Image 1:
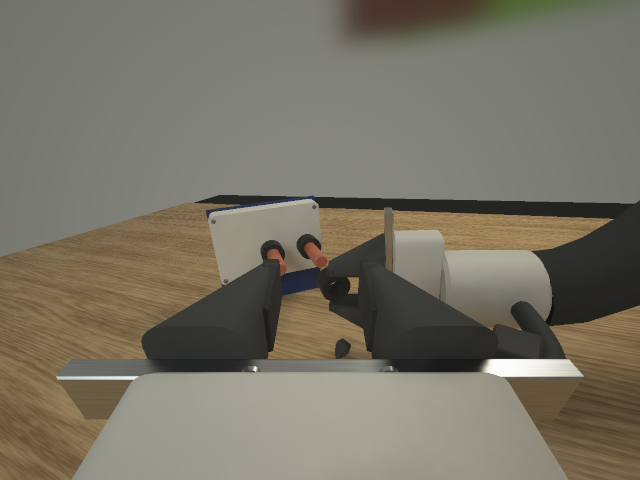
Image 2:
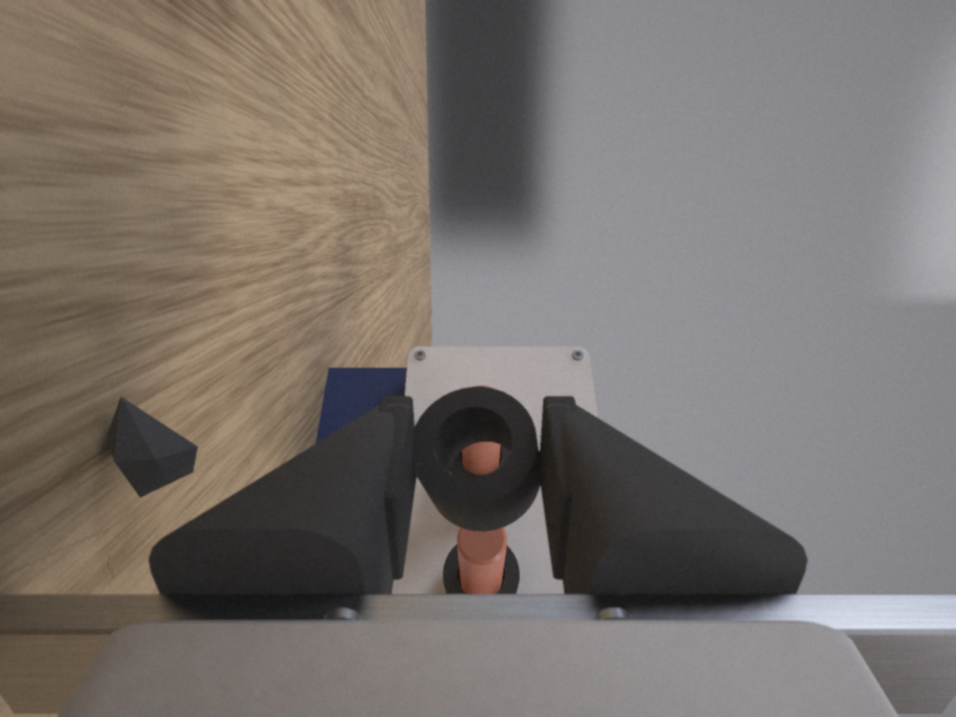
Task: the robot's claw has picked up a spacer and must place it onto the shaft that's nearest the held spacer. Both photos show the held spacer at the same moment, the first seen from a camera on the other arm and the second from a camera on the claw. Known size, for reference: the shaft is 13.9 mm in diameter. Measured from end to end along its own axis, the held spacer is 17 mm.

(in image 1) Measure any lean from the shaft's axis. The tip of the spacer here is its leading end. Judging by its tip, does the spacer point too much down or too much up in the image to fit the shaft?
up
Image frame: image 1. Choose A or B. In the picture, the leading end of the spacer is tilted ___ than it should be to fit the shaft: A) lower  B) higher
B
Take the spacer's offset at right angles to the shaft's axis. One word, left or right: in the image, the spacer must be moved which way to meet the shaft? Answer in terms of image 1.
right
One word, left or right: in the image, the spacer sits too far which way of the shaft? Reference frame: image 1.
left
